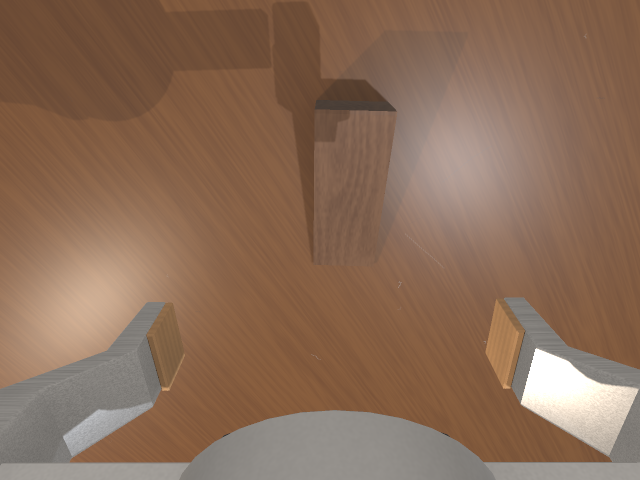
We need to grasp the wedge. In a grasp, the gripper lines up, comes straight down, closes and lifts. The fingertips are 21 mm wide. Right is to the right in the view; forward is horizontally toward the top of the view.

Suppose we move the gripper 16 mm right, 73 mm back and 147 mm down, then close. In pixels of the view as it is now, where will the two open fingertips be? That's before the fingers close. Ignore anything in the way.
[284, 278] and [419, 276]

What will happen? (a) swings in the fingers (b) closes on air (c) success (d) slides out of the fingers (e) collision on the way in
b

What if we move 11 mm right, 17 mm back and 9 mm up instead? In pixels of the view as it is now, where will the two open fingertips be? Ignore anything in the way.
[212, 389] and [524, 387]

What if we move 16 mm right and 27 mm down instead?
[245, 283] and [507, 279]

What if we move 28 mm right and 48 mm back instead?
[273, 431] and [541, 430]

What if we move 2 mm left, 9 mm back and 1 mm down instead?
[179, 348] and [477, 345]

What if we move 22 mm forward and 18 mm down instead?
[186, 243] and [483, 238]

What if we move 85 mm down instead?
[234, 221] and [429, 217]

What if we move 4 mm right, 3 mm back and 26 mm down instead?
[214, 290] and [474, 286]
